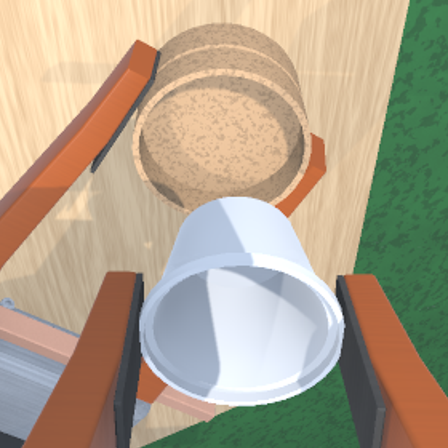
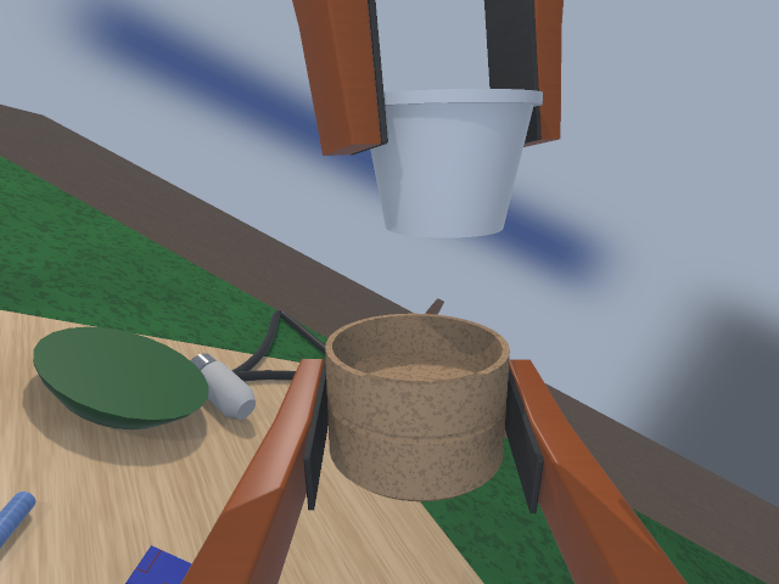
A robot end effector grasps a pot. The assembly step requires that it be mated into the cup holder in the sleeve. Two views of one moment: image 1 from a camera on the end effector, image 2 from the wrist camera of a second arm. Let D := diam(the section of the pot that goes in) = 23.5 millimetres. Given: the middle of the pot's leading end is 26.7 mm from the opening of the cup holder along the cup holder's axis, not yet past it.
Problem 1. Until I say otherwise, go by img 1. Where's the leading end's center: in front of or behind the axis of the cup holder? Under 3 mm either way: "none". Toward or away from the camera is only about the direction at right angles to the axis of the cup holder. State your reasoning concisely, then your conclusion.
Img 1: leading end at (236, 244), cup holder at (221, 150)
Img 2: leading end at (443, 226), cup holder at (416, 343)
Let g be the gap along the axis, d the offset away from img 1's camera, and s the offset to the right in img 1
s ≈ 2.5 mm
In img 1 it looks 18.8 mm out along the axis: 0.53 g + 0.85 d - 0.01 s = 18.8
In img 2 it looks 23.6 mm out along the axis: 0.93 g - 0.3 d + 0.23 s = 23.6
Solving: g = 26.6 mm, d = 5.6 mm
Answer: Behind
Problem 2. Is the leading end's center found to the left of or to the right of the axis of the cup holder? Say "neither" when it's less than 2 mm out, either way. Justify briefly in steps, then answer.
Leading end at (236, 244), cup holder at (221, 150)
Gap along the axis ≈ 26.7 mm
Pushed straight in, it lands at (232, 169)
Its miss has a component of 10.9 px to the right
Scale that way ≈ 4.39 px/mm
Offset = 10.9 / 4.39 = 2.5 mm
Answer: Right
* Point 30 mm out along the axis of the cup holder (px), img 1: (222, 233)
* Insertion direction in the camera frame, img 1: [0.05, -0.56, 0.83]
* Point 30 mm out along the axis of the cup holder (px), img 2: (417, 208)
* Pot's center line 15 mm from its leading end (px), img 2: (445, 150)
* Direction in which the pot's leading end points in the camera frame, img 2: [0.01, 0.96, 0.28]
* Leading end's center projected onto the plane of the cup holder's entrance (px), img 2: (440, 348)
